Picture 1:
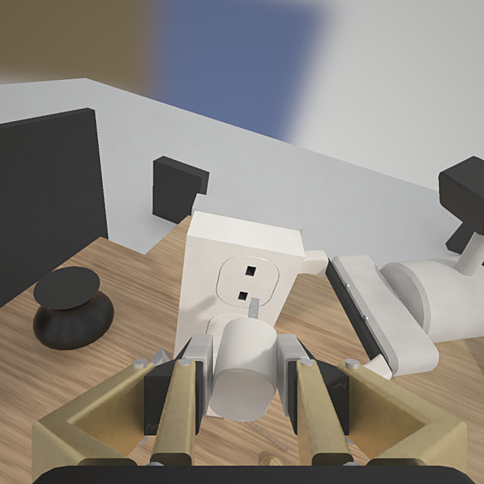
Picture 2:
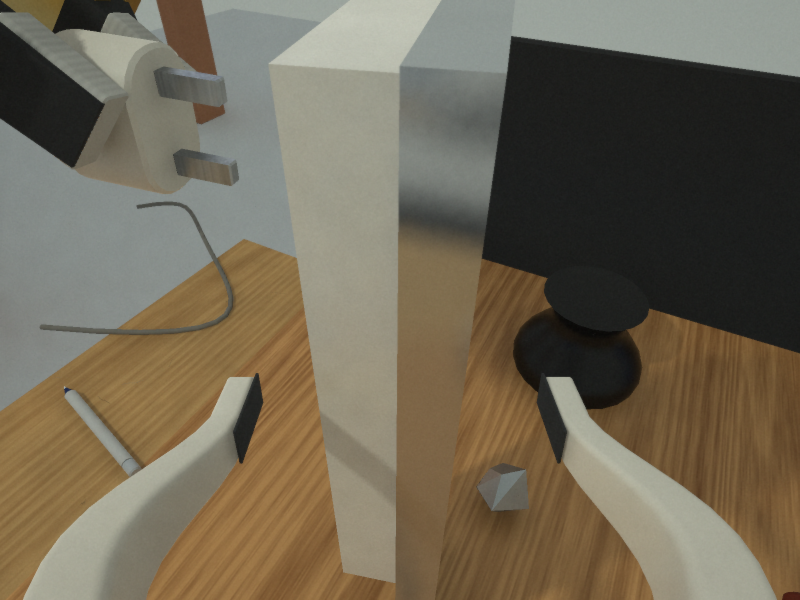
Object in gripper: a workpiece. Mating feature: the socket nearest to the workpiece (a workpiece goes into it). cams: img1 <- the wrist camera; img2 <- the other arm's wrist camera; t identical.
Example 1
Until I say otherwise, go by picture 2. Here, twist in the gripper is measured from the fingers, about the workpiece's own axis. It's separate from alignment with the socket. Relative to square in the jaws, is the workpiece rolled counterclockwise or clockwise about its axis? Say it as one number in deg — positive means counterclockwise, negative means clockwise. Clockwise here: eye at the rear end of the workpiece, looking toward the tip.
-10.9
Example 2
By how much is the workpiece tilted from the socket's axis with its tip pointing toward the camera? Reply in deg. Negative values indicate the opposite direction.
3.3
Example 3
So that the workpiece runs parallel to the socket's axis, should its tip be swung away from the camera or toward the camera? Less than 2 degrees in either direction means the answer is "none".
Away
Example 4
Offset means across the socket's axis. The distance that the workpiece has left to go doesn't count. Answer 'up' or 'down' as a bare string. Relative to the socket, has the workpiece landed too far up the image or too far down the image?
up
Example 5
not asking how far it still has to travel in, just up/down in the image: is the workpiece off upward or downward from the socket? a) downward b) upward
b
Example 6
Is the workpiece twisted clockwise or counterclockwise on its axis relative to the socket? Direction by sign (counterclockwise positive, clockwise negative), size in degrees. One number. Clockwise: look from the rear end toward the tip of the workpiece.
0.8
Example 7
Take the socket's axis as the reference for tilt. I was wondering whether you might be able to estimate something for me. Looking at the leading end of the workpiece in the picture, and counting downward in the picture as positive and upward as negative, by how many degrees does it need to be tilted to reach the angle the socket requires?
-4.9°
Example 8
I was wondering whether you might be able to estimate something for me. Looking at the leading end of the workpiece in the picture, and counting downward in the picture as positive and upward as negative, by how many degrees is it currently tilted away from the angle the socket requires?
+4.9°
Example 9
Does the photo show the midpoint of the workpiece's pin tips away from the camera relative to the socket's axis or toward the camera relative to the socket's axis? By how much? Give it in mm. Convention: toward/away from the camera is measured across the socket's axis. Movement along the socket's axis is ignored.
Toward, 3 mm
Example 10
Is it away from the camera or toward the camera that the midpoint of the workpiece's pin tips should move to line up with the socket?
Away
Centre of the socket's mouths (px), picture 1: (246,284)
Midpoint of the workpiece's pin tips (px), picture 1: (249,315)
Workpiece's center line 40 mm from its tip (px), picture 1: (241,388)
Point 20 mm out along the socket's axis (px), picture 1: (245,310)
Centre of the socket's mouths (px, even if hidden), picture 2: (324,148)
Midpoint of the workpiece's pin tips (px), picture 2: (229,134)
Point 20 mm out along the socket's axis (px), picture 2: (252,141)
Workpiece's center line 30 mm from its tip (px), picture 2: (129,115)
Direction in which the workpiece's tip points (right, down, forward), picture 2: [0.96, 0.22, -0.17]
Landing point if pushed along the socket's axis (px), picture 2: (321,143)
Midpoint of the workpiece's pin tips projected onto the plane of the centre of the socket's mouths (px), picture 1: (250,282)
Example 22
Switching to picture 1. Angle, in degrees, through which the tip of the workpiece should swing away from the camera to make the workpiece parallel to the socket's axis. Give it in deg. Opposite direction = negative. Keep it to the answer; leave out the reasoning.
-4.0
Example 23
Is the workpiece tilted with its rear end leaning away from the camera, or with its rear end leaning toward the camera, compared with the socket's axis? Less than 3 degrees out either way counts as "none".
Toward
